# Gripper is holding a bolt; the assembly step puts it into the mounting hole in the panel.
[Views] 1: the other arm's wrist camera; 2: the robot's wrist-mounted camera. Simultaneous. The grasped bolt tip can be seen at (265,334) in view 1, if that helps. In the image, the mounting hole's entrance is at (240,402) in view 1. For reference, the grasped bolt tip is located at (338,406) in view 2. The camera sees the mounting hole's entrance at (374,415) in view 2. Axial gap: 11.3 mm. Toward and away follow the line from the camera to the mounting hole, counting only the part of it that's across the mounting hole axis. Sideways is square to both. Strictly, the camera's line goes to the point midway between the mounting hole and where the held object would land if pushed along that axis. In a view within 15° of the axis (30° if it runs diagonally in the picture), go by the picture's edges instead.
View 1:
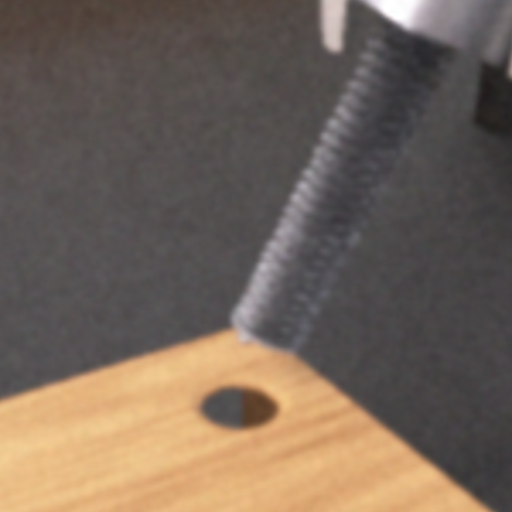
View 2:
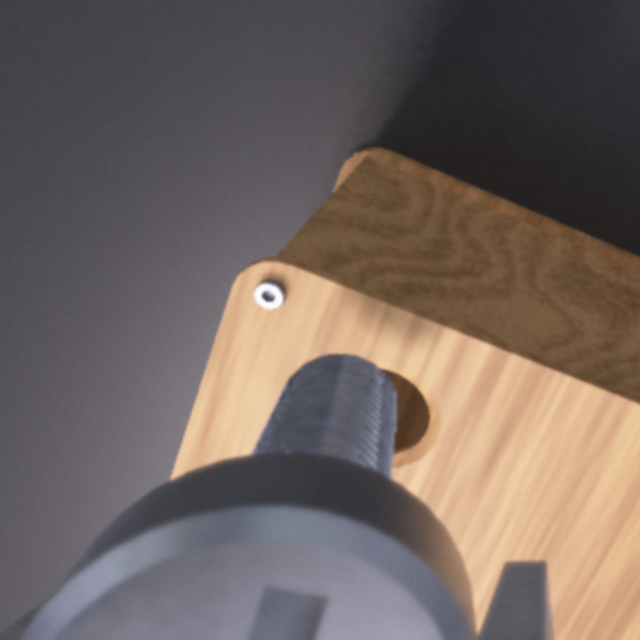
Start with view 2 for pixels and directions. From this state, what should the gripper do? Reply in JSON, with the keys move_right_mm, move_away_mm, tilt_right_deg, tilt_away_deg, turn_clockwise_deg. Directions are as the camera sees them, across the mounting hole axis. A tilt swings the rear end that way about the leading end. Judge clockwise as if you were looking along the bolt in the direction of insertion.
{"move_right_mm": 5.3, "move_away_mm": 8.3, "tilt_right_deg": -5, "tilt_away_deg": 24, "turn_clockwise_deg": 0}
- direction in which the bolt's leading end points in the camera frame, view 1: [-0.40, 0.80, 0.45]
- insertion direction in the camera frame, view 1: [0.01, 0.81, 0.58]
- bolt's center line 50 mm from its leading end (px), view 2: (296,559)
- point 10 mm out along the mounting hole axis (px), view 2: (353,456)
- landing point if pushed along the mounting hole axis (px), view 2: (364,362)
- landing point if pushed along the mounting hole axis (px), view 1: (263,380)
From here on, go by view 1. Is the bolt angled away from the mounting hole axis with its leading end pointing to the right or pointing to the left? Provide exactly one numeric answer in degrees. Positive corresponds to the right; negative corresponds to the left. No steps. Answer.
-24
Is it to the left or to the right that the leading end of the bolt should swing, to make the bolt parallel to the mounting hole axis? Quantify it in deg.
right, 24 degrees
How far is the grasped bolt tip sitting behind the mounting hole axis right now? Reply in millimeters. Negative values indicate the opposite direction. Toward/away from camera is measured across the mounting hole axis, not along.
9
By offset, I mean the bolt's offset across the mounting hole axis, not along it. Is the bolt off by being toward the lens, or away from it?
Away from the lens, 9 mm.
